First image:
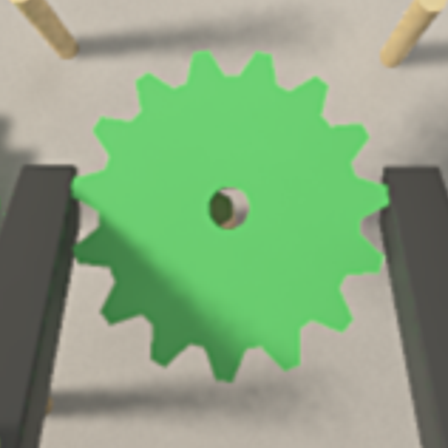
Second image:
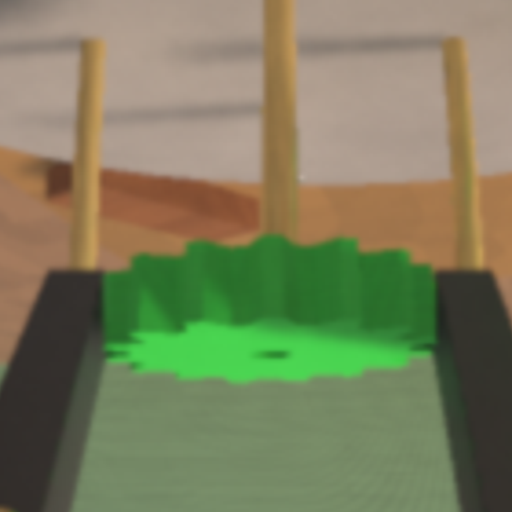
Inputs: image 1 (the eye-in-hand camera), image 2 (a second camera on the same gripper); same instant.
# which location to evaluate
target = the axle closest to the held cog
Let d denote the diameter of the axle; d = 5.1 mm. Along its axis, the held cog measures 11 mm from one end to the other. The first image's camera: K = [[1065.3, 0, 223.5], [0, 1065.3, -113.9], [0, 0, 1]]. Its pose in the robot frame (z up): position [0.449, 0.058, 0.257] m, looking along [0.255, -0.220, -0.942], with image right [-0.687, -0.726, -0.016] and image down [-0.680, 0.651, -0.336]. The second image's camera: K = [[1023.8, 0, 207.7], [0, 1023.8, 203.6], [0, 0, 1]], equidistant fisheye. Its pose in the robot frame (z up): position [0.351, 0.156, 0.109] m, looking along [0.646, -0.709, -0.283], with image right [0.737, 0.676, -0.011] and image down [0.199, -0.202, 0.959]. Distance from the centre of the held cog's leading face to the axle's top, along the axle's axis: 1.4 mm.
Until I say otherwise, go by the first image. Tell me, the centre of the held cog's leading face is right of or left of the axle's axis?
Right
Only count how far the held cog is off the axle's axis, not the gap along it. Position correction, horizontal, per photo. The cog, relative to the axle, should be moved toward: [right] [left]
Left
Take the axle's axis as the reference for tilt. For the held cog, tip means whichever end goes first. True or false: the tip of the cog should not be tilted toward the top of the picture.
True
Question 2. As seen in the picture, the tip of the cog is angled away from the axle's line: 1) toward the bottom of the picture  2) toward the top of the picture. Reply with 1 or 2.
2
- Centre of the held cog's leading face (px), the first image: (230, 208)
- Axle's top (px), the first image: (218, 208)
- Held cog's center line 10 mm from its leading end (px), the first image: (228, 208)
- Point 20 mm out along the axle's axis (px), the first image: (216, 201)
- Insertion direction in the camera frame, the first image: [0.02, 0.34, 0.94]
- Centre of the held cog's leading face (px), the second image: (269, 283)
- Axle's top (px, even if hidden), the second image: (282, 274)
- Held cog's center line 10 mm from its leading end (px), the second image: (270, 350)
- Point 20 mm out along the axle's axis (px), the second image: (282, 410)
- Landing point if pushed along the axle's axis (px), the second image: (269, 274)
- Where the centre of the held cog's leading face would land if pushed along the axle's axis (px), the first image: (230, 208)
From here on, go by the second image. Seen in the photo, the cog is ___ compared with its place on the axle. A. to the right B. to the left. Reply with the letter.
B
